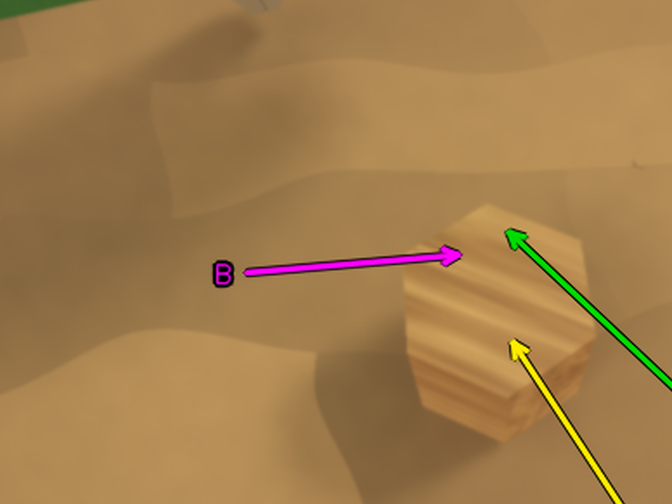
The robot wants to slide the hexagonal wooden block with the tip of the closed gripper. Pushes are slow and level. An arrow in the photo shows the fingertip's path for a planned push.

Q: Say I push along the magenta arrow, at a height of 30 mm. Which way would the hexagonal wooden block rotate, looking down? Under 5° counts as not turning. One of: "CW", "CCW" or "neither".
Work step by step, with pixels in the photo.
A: The push goes from (247, 272) to (457, 255).
In the photo, it goes mostly right.
The center of mass is at (496, 329). Projected to the push's height, it's at (496, 309).
The push's line passes above the center of mass.
Pushing right, above the center of mass, turns it clockwise.
Answer: CW
